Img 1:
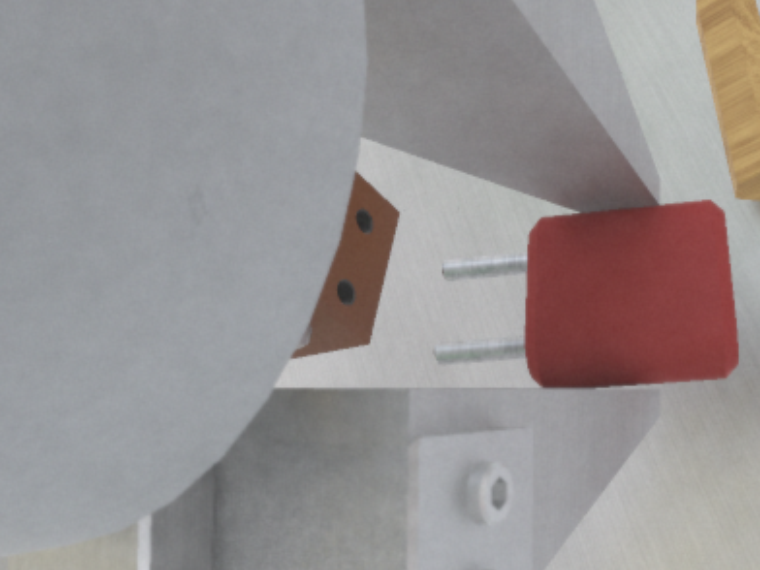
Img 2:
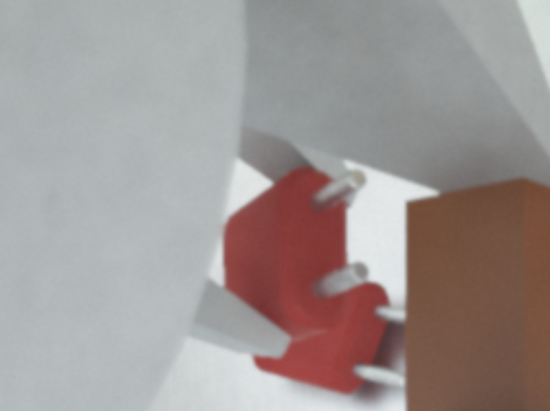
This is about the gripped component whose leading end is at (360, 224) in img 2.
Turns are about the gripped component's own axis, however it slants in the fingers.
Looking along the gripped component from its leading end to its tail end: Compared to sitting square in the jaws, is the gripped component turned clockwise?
no

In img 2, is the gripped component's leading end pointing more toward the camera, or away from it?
toward

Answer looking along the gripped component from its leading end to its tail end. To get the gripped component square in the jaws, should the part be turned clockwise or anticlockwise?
clockwise

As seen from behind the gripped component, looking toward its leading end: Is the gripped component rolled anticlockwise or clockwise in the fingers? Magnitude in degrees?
25° clockwise

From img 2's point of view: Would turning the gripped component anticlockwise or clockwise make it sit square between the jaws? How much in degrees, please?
25° clockwise
